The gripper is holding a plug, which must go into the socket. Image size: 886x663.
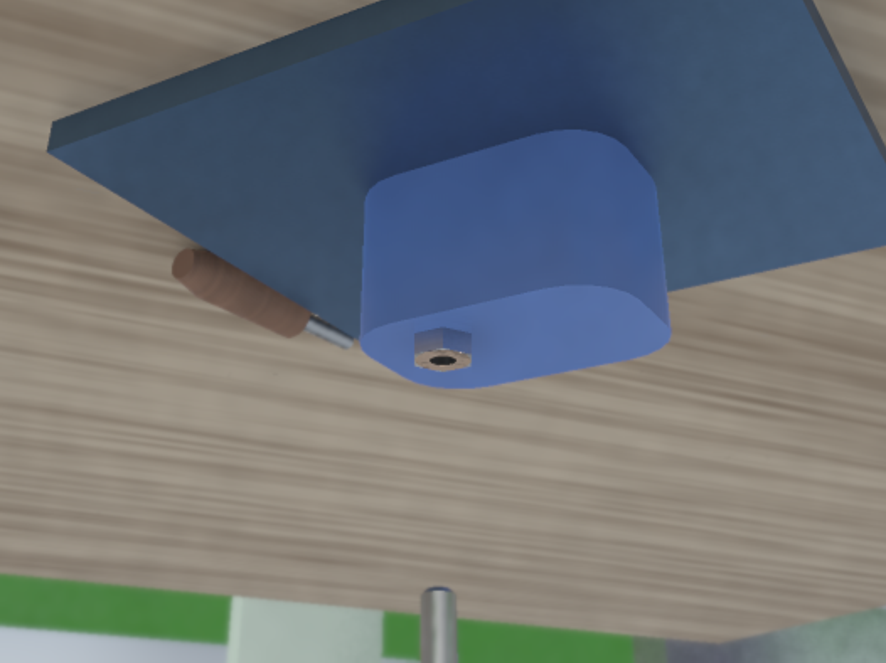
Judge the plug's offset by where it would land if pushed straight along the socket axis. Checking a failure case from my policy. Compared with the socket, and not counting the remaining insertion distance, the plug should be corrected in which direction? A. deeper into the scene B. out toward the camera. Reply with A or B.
A
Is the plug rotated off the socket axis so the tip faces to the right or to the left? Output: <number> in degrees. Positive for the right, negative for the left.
-1
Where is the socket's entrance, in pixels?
(442, 360)
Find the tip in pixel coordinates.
(438, 589)
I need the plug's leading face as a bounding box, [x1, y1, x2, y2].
[425, 586, 450, 593]
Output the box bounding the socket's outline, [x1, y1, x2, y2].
[429, 355, 456, 365]
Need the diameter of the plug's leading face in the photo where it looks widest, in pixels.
25
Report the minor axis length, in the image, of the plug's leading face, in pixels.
7
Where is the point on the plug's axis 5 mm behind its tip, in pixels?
(438, 637)
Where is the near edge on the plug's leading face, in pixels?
(438, 586)
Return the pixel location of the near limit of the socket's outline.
(443, 355)
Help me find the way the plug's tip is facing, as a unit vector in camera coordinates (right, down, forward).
[0.00, -0.83, 0.56]
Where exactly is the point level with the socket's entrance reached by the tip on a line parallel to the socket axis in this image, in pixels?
(438, 238)
